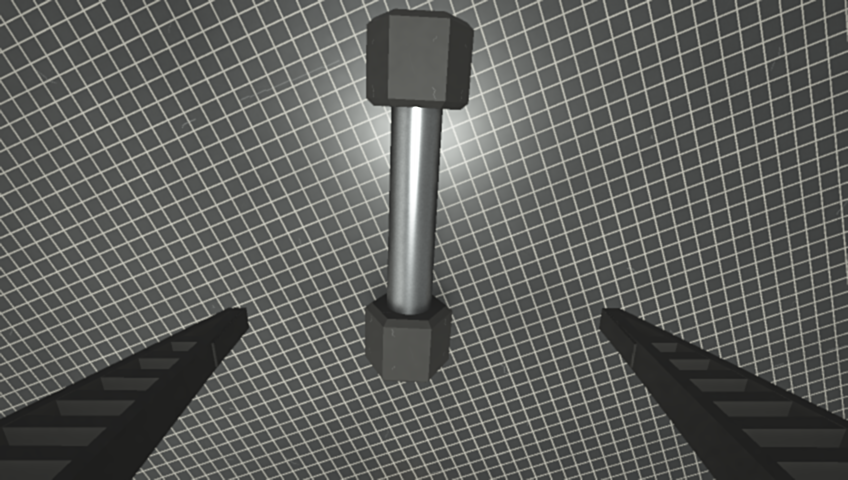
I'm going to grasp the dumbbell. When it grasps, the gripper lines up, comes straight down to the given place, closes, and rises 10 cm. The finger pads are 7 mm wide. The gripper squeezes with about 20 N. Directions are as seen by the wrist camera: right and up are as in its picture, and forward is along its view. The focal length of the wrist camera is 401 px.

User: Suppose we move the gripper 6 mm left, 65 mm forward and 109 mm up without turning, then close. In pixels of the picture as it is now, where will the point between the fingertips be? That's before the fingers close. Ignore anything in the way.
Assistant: [411, 53]

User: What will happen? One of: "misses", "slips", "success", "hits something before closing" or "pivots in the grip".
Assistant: pivots in the grip
